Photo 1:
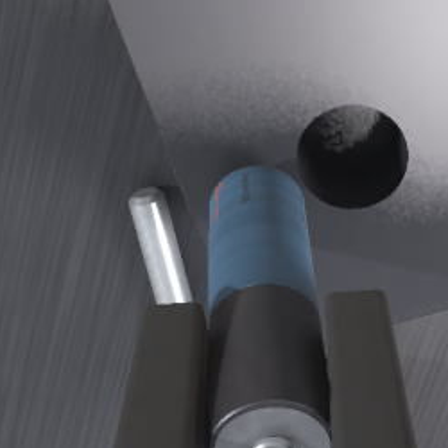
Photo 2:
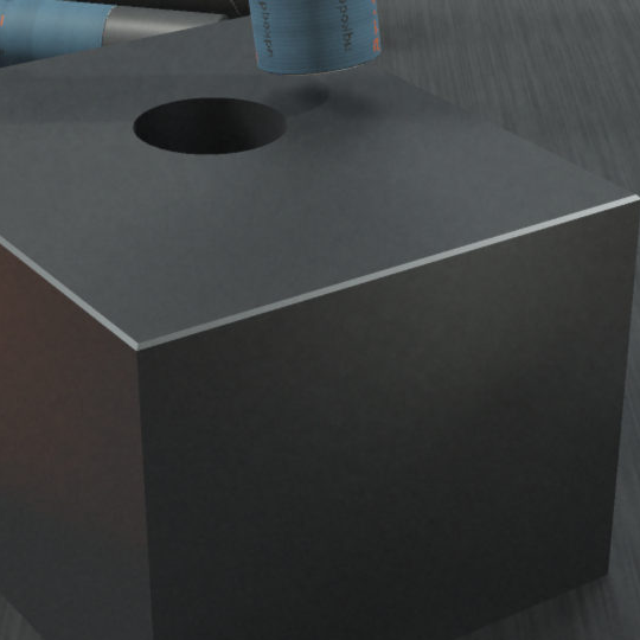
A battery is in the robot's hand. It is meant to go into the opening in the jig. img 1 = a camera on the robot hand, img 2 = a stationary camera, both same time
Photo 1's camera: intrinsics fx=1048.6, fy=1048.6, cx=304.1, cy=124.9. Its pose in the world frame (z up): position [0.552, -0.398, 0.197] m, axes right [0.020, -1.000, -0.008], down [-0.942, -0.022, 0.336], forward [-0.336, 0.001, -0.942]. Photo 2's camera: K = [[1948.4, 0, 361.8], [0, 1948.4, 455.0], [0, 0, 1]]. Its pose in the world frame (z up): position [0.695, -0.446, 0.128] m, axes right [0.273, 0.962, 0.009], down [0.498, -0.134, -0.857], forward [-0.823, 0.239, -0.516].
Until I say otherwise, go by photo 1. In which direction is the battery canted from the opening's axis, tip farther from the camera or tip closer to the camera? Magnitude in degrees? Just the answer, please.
Closer, 9 deg

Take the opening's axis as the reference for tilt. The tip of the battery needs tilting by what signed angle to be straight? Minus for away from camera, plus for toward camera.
-9°

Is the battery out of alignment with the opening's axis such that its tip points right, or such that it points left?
Left

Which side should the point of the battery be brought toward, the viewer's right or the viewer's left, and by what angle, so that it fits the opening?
The viewer's right, 5°

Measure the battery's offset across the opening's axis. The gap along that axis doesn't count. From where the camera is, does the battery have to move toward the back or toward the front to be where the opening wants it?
front

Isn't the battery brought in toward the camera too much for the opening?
No

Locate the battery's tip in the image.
(256, 205)

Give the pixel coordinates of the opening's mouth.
(352, 157)

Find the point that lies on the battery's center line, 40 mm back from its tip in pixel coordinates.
(268, 388)

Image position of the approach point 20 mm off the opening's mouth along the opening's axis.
(357, 212)

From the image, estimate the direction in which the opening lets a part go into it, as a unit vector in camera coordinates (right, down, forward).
[0.01, -0.34, 0.94]

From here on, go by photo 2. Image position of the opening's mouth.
(210, 125)

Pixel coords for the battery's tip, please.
(320, 61)

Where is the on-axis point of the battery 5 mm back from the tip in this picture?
(314, 17)

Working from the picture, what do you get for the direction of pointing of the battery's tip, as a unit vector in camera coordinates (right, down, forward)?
[0.11, 0.91, 0.41]

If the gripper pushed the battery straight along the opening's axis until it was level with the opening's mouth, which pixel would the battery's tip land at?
(320, 93)

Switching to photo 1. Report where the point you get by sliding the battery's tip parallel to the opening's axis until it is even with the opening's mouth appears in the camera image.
(258, 195)

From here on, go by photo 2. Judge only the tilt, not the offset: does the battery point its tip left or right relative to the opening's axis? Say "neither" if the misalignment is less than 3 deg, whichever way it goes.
Right
